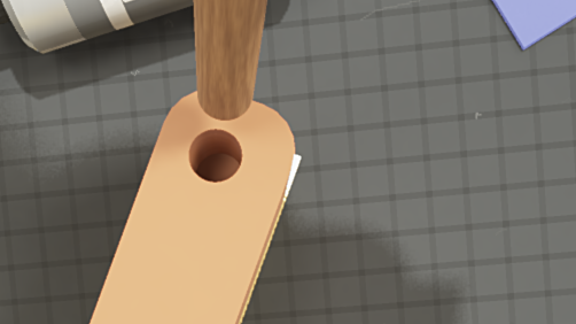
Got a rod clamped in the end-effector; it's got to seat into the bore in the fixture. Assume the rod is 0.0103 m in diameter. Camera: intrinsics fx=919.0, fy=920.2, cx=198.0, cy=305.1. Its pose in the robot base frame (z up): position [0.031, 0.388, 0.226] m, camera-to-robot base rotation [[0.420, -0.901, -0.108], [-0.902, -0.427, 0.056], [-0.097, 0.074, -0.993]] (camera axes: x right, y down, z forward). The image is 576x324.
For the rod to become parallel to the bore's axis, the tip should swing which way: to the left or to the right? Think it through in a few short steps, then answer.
Tip at (225, 96)
30 mm back along its center line: (228, 32)
If it were straight, that would be at (219, 43)
The difference has a component of 8.5 px to the right
At about 6.54 px/mm, that's 8.5 / 6.54 = 1.3 mm
Its rear end leans asin(1.3 / 30) = 2° that way, so its tip points to the left
Answer: right

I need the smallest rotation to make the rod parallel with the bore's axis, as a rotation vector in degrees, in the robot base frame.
[-1, -4, 0]

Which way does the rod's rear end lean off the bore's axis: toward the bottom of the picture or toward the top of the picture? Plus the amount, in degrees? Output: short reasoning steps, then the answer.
Tip at (225, 96)
30 mm back along its center line: (228, 32)
If it were straight, that would be at (219, 43)
The difference has a component of 10.4 px toward the top of the picture
At about 6.46 px/mm, that's 10.4 / 6.46 = 1.6 mm
Its rear end leans asin(1.6 / 30) = 3° that way, so its tip points toward the bottom of the picture
Answer: 3° up

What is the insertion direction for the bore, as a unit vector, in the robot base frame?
[-0.12, -0.01, -0.99]

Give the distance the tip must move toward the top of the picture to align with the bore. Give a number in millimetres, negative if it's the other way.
-8.9

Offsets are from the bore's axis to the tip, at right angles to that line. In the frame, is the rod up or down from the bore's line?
It's up from the line in the frame.

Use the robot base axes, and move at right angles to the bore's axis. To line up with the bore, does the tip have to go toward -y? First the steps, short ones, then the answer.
Move to the right ≈ -2.2 mm, along [0.43, -0.90, -0.04]
Move toward the bottom of the picture ≈ 8.9 mm, along [-0.90, -0.43, 0.12]
y: -2.2 × -0.9 + 8.9 × -0.43 = -1.8 mm
Answer: yes

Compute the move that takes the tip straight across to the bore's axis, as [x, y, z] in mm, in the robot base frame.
[-8.9, -1.9, 1.1]

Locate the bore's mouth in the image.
(215, 155)

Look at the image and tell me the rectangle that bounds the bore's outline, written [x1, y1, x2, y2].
[188, 128, 242, 182]

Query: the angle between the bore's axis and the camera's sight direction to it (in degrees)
12

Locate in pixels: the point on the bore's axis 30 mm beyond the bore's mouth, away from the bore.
(208, 118)

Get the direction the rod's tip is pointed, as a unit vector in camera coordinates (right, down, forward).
[0.01, 0.10, 1.00]

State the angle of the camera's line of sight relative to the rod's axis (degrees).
18

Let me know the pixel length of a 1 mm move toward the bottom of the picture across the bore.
5.1

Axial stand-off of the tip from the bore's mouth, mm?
Unclear from nearly end-on: probably 0 to 16 mm. A side view would help.

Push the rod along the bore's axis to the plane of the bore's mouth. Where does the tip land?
(226, 110)

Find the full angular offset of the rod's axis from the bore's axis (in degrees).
4
